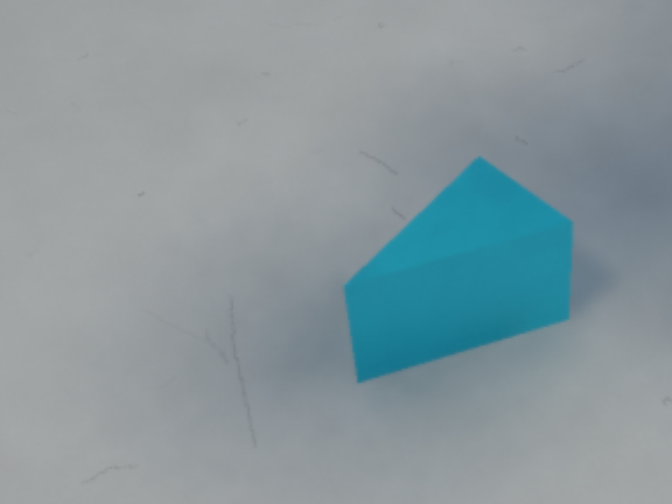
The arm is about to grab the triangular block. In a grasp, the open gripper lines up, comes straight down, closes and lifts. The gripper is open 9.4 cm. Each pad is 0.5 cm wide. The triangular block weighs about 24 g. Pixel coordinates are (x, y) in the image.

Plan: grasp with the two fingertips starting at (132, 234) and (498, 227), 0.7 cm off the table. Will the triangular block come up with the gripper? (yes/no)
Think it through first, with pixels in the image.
Way in: a finger hits the triangular block at (502, 172).
Answer: no
